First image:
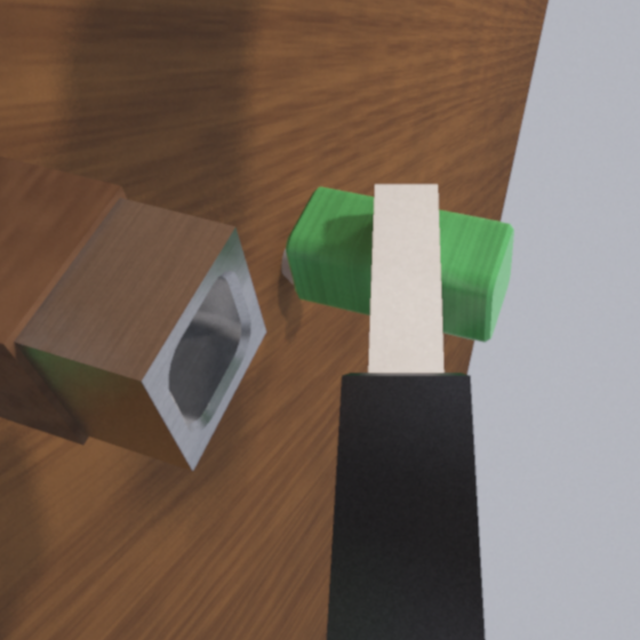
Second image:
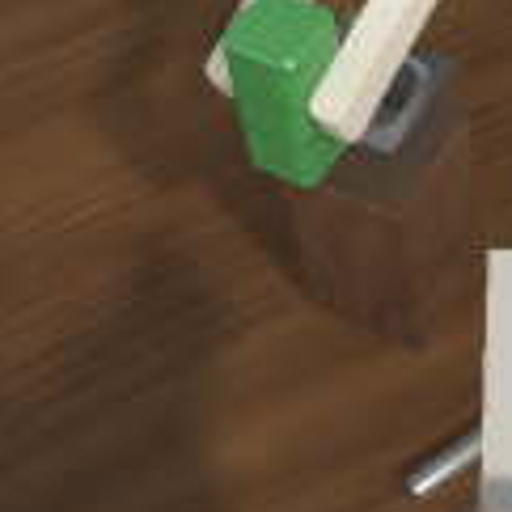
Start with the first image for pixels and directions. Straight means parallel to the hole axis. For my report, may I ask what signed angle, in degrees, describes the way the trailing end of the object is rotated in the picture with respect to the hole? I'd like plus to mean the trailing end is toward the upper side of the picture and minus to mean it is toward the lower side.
+2°
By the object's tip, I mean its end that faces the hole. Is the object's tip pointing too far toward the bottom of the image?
Yes
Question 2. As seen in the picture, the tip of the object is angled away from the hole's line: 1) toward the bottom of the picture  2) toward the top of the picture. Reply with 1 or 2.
1
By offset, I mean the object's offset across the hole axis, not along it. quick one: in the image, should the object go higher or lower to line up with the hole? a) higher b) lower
b
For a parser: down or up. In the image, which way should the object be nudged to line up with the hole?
down
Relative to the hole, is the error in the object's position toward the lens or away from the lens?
Away from the lens
